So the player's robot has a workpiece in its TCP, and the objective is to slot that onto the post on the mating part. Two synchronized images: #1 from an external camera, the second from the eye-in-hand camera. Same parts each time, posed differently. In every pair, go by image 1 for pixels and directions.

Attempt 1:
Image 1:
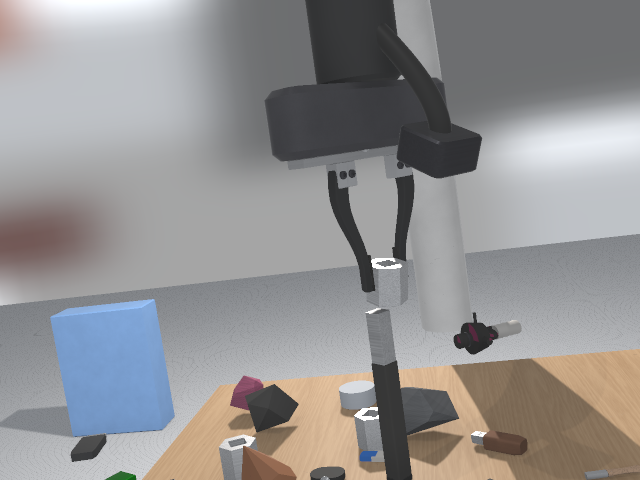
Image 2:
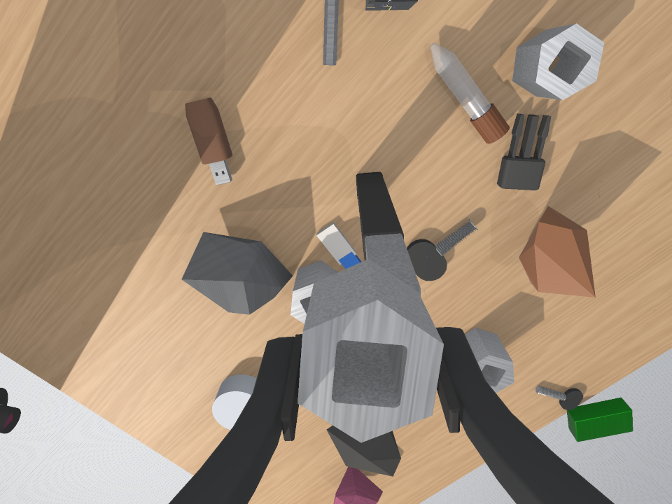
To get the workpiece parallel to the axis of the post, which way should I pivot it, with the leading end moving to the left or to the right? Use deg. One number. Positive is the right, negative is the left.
6
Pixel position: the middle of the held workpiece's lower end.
(387, 300)
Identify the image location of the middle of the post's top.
(377, 311)

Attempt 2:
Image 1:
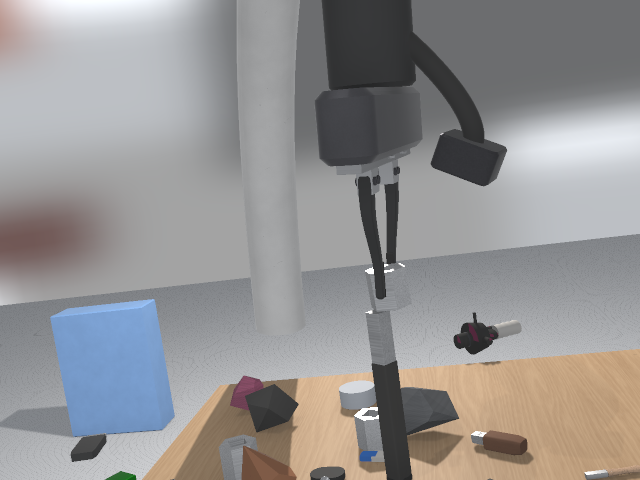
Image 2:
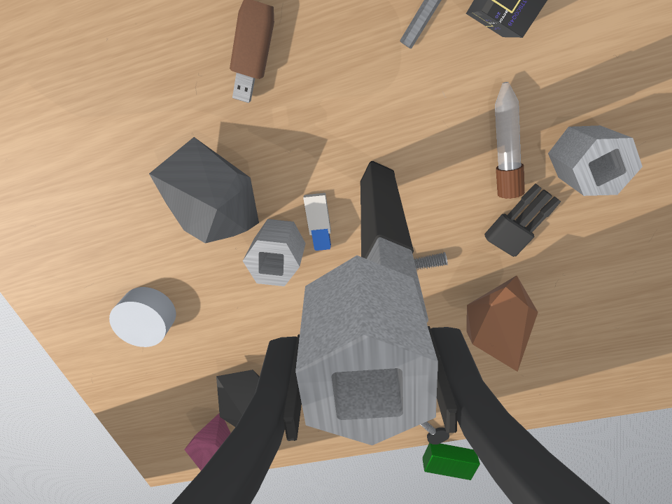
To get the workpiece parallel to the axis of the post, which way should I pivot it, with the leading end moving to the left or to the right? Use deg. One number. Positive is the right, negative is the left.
-3
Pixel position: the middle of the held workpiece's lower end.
(391, 305)
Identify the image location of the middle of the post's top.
(377, 311)

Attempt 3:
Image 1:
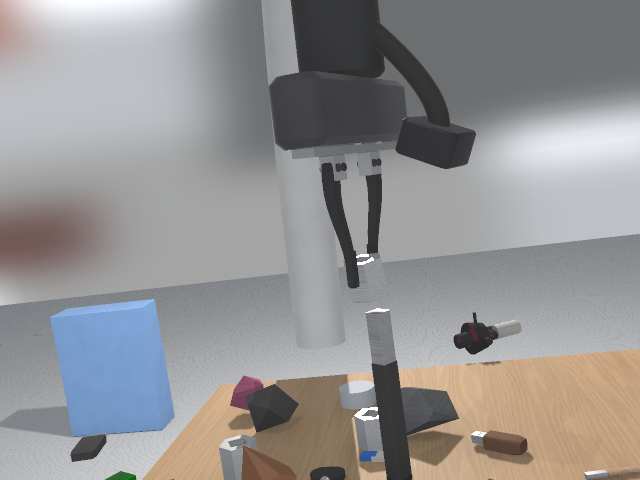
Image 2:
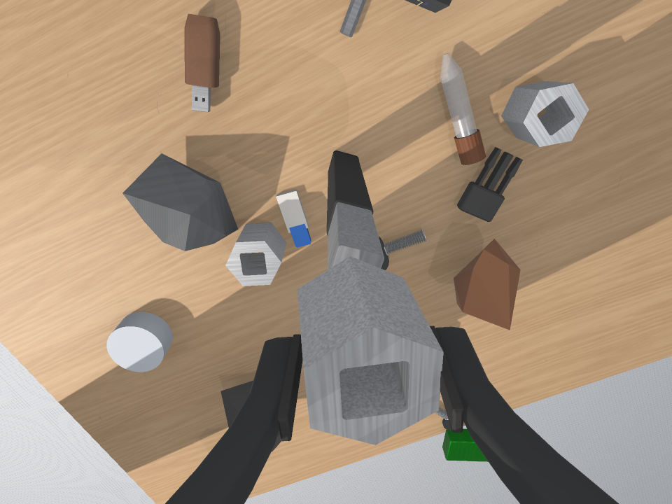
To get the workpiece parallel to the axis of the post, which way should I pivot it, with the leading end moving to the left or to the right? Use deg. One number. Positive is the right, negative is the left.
-5
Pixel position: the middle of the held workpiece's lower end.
(370, 296)
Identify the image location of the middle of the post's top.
(377, 311)

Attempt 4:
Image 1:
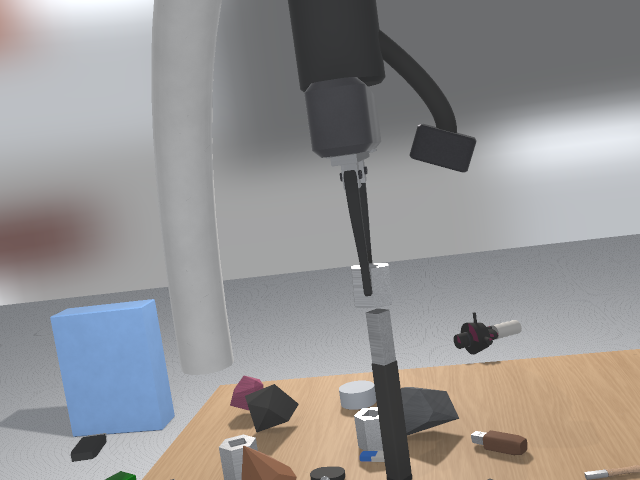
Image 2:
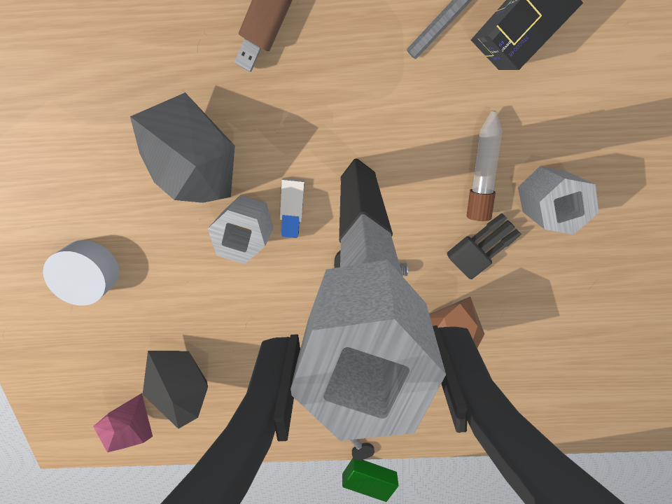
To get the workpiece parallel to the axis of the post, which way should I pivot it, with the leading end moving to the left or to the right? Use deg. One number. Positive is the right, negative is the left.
3
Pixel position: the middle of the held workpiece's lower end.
(372, 304)
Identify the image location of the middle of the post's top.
(377, 311)
